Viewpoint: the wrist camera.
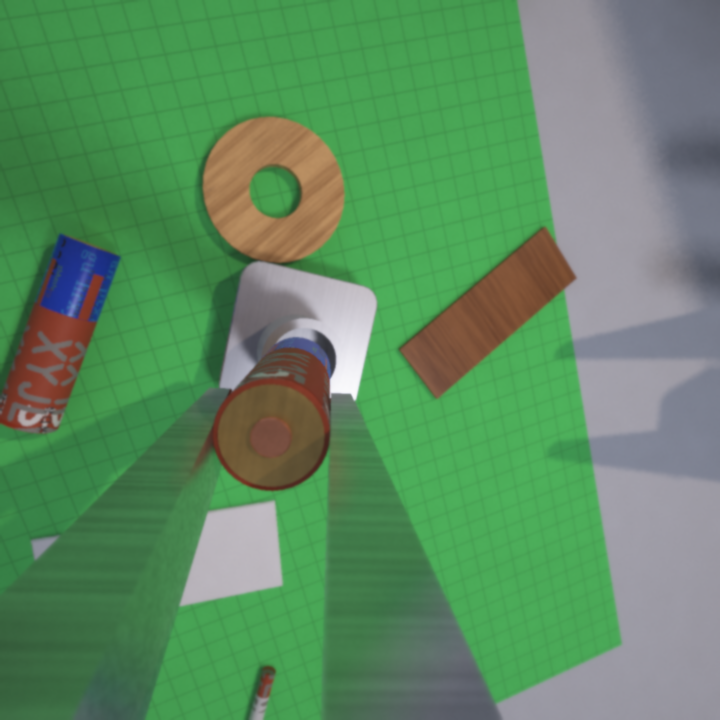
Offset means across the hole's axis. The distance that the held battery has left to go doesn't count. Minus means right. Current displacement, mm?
5.4 mm
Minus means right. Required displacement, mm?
-5.4 mm
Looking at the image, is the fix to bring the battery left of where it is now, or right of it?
The fix is to bring it right.
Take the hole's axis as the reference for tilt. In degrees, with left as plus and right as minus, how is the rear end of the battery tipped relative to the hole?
+11°
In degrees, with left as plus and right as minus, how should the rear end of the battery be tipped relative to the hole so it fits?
-11°
